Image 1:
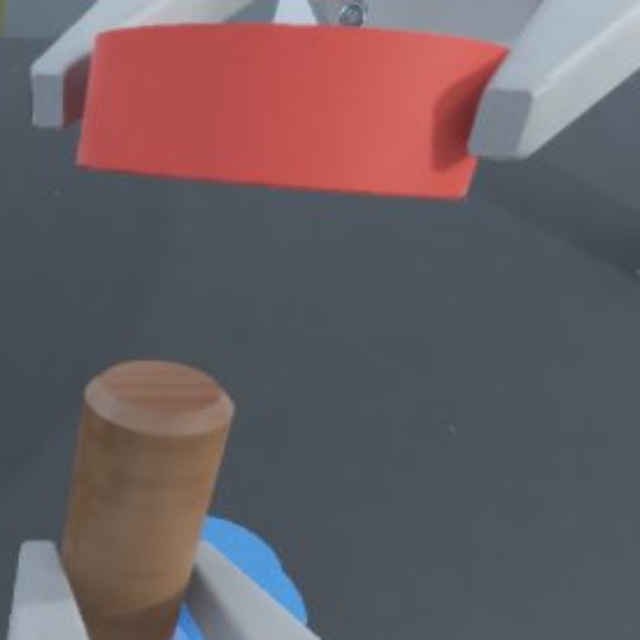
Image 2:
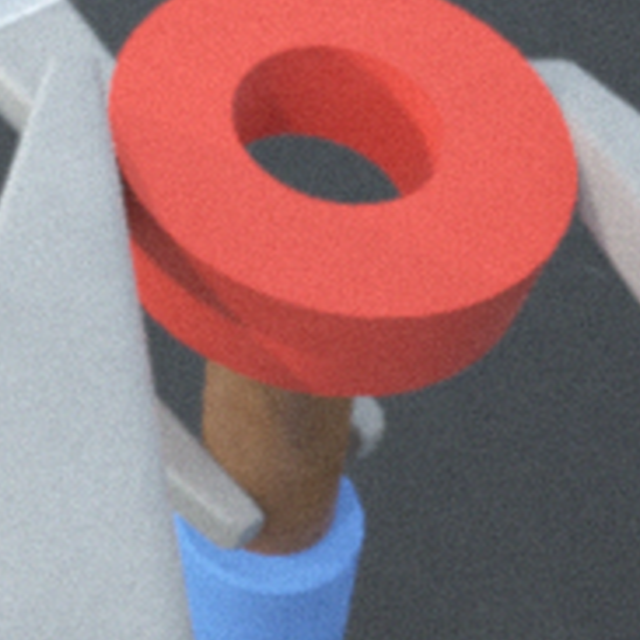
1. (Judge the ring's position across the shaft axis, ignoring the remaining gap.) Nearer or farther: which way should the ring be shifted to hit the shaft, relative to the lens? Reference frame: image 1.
Nearer

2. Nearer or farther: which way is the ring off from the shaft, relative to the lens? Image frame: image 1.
Farther

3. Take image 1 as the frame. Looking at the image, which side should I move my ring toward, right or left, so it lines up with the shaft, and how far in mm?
Left, 6 mm

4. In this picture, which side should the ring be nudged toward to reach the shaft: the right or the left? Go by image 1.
It should be nudged toward the left.

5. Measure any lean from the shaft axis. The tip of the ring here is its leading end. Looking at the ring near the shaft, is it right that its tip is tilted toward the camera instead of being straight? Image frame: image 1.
Yes
